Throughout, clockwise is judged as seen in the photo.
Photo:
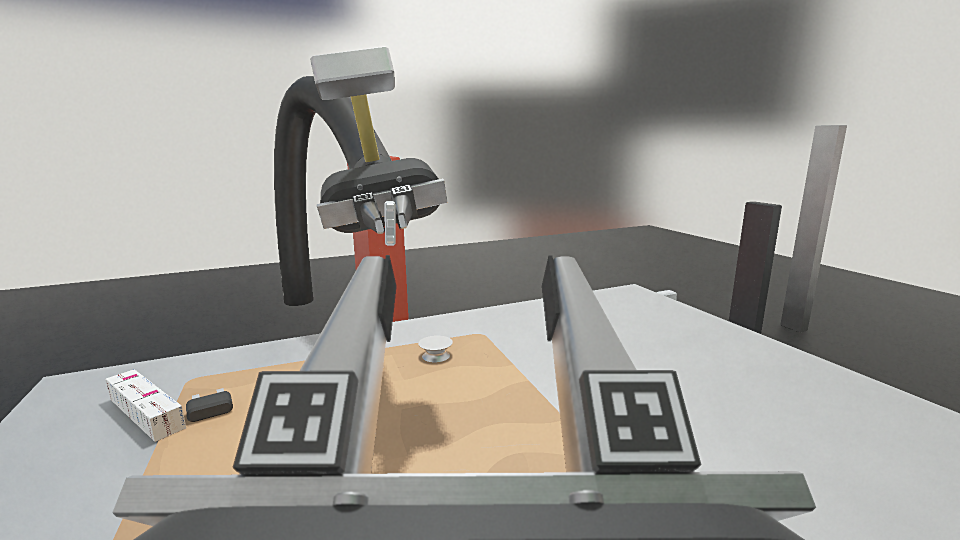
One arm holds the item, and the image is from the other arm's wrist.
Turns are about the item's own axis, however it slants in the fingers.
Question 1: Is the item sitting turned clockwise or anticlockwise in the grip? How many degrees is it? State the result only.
12.7° clockwise
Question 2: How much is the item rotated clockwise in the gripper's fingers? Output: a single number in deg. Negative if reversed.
12.7
